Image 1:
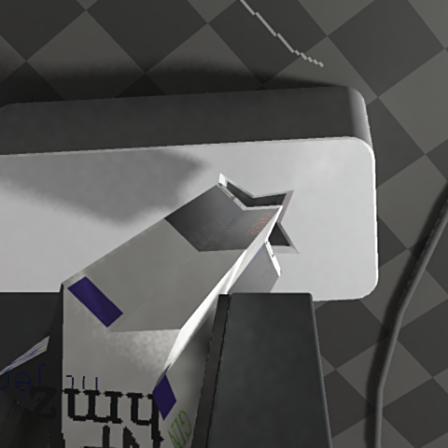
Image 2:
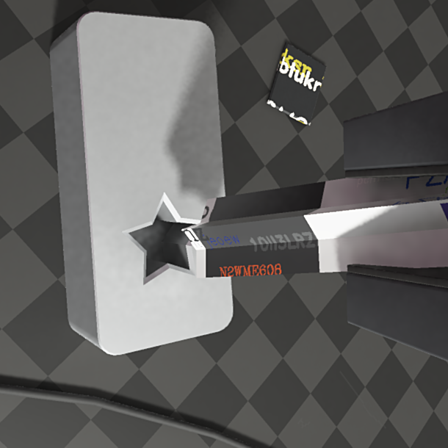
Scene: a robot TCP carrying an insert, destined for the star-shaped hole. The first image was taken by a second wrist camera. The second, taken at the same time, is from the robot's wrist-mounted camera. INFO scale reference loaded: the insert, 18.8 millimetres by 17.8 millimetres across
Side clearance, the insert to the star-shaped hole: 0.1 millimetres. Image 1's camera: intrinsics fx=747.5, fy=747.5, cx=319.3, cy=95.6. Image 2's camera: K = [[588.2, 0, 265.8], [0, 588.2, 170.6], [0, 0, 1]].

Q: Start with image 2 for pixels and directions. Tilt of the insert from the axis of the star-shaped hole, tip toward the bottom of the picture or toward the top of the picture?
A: Down
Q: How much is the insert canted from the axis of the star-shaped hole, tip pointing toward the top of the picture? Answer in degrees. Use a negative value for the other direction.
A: -9.7
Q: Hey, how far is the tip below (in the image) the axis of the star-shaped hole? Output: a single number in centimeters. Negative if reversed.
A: -0.1
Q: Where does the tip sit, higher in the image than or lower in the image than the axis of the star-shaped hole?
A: Higher
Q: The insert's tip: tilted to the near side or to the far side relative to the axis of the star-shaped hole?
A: Near side
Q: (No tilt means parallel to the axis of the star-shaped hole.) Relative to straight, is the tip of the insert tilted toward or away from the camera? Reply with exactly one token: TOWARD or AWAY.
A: TOWARD
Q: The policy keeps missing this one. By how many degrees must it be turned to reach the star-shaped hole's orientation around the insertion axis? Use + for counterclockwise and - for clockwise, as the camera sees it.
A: 3.6°
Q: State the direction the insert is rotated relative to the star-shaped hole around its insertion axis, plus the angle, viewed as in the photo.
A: clockwise, 3.6°
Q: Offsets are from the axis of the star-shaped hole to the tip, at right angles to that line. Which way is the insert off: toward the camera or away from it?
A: Away from the camera, 5 mm.
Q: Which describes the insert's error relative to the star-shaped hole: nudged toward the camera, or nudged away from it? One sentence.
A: It's nudged away from the camera.
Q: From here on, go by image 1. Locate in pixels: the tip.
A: [236, 236]
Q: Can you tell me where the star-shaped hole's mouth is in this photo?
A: [246, 225]
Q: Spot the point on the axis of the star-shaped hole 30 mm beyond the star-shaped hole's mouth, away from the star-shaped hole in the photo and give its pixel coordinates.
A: [230, 329]
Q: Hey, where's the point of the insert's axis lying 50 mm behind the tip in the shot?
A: [140, 338]
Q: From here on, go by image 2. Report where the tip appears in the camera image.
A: [210, 241]
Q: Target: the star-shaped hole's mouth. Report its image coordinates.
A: [167, 241]
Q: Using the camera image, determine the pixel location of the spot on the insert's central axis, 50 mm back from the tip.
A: [412, 221]
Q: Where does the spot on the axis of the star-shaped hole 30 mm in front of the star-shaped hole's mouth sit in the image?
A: [227, 250]
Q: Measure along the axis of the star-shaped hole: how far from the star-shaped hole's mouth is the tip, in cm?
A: 1.2 cm
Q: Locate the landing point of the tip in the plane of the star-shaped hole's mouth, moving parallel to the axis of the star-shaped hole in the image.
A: [187, 237]
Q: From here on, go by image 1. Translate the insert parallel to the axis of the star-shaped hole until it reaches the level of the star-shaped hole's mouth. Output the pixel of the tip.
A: [242, 200]
